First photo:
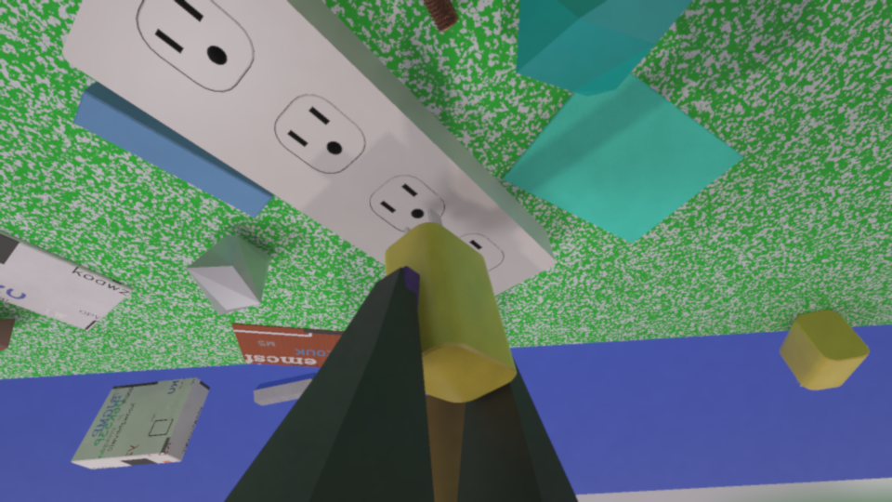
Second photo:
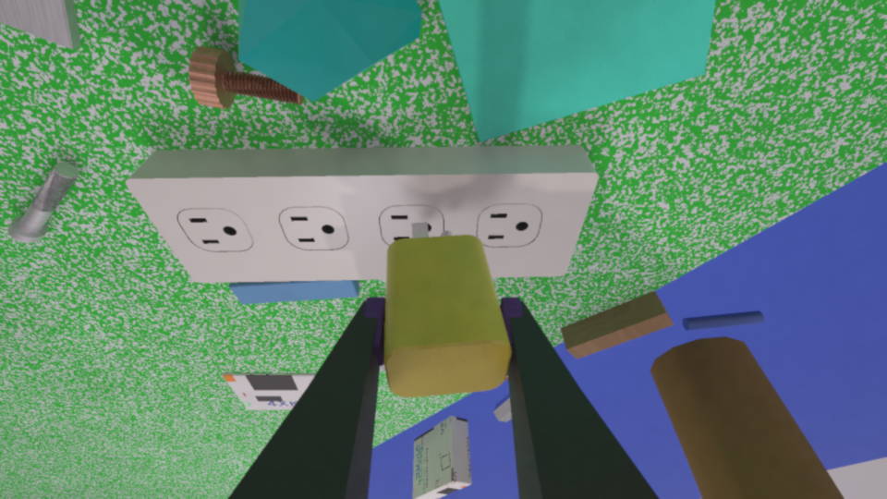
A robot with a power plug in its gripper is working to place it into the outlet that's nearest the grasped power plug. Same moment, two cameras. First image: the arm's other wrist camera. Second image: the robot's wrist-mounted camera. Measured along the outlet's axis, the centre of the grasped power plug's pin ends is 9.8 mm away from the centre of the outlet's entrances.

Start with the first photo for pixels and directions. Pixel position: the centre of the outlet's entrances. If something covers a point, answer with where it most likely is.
(407,205)
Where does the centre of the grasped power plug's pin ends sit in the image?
(431,228)
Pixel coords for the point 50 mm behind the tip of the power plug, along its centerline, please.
(449,334)
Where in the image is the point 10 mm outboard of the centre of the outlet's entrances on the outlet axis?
(406,222)
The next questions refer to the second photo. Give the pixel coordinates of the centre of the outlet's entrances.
(412,228)
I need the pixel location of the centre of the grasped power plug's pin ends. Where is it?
(432,235)
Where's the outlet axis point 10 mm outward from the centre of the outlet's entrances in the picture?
(411,243)
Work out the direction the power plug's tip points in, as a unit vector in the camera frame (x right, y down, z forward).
[-0.09, -0.65, 0.76]
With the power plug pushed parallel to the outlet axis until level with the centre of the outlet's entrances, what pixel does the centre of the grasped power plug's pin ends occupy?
(432,219)
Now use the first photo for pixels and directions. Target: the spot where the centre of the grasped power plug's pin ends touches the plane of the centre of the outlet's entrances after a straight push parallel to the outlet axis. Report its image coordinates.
(430,212)
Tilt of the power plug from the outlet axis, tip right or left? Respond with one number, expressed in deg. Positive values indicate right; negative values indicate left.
-6
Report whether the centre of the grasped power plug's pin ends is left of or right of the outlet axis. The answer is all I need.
Right
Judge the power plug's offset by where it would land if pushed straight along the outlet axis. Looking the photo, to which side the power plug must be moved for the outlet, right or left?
Left
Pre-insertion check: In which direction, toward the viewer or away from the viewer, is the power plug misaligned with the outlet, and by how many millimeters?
Away from the viewer, 3.1 mm
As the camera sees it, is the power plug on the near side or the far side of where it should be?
the far side
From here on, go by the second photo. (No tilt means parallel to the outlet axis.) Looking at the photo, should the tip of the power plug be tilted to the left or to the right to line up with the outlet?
To the right.
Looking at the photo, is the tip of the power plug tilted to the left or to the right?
To the left.
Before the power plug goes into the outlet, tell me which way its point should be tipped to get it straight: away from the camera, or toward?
Toward
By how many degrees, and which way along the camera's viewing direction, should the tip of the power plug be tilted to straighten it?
5° toward the camera
